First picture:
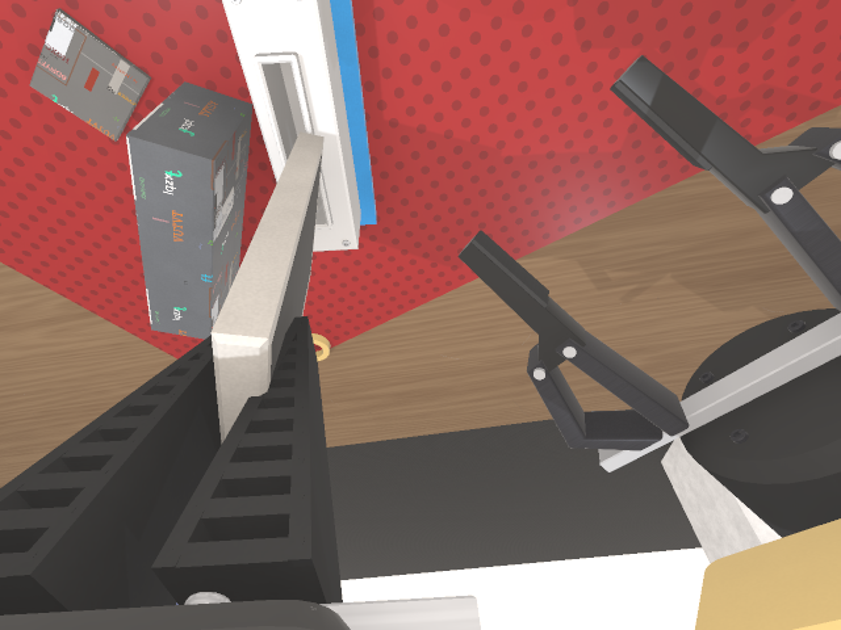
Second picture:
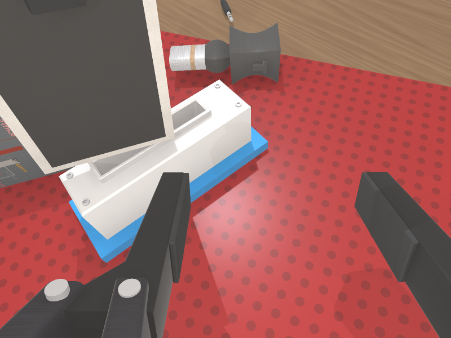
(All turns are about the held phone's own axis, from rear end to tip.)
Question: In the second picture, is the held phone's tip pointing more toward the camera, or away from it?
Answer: Away
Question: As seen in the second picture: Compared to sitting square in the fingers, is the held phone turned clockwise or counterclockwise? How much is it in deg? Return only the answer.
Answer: 16 degrees clockwise
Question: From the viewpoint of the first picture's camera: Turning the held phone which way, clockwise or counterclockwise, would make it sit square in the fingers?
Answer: Counterclockwise
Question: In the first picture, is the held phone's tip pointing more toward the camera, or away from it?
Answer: Away
